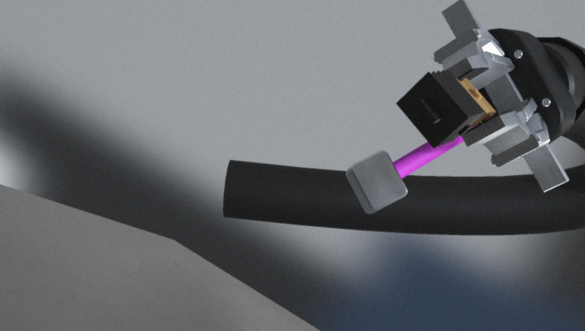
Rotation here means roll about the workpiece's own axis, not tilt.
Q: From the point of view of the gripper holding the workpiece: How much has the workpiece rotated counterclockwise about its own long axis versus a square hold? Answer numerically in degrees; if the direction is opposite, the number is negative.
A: -12
